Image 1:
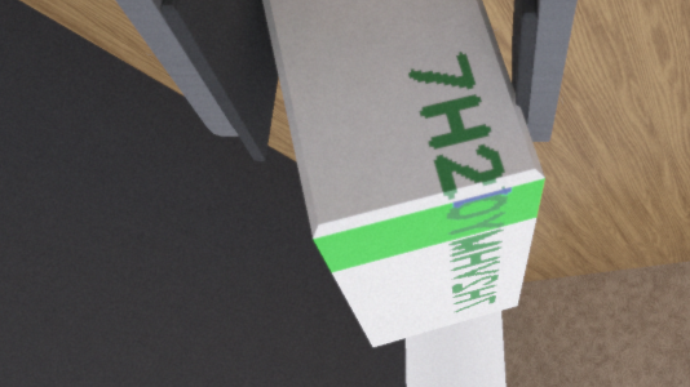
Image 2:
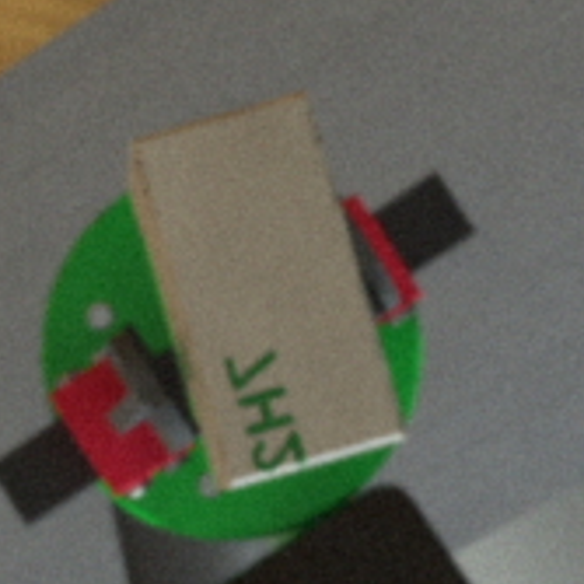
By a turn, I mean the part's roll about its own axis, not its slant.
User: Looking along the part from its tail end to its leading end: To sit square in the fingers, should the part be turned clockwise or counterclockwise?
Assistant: clockwise
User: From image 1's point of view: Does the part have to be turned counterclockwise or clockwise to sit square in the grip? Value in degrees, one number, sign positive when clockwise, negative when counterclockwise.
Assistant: 17
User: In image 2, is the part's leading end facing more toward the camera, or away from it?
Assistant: toward
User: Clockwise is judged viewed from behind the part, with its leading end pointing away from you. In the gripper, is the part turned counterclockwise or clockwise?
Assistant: counterclockwise
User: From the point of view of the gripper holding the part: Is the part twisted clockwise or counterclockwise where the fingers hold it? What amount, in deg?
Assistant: counterclockwise, 17 degrees
